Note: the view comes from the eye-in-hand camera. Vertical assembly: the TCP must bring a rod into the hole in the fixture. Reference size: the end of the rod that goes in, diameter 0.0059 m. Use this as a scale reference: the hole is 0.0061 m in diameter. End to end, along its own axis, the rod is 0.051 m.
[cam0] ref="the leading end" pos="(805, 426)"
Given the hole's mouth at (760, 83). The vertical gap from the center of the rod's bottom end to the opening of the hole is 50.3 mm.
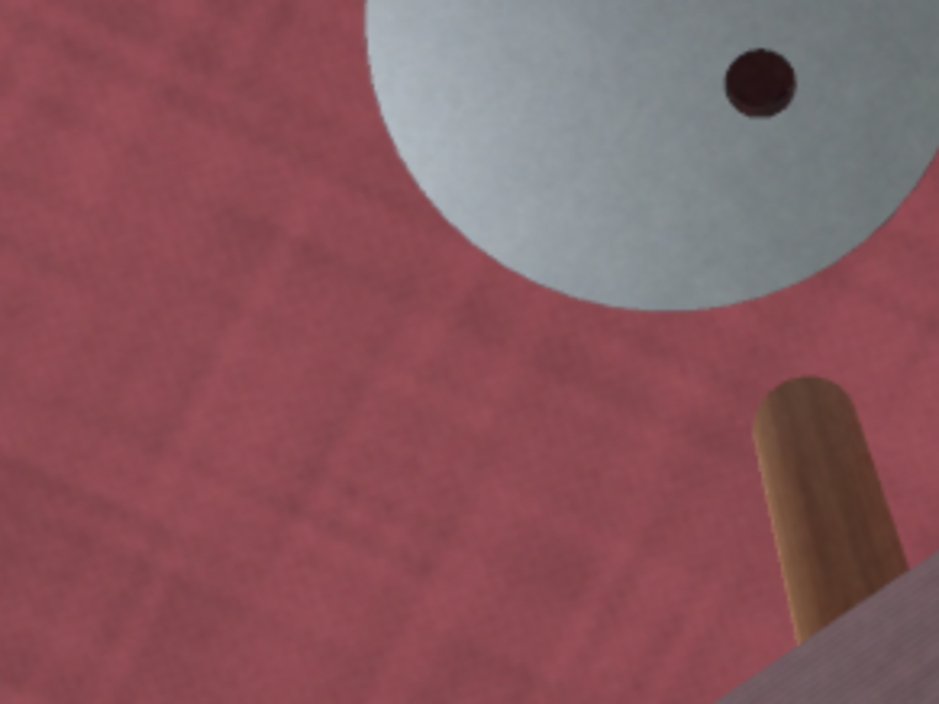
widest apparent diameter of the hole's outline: 72 px
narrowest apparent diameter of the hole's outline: 69 px
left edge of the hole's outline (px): (724, 87)
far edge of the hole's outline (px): (763, 118)
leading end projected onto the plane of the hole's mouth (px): (774, 104)

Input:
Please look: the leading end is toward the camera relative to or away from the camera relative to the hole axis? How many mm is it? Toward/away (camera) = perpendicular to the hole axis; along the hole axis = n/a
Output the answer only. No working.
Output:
2 mm away

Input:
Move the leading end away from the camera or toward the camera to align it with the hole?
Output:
toward

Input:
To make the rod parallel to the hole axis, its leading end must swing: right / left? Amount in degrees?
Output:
5 degrees right

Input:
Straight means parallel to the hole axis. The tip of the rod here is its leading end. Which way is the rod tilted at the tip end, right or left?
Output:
Left

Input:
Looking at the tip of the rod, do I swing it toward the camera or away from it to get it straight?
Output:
Toward

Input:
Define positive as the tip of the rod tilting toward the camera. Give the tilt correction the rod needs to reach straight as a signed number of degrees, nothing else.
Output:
2
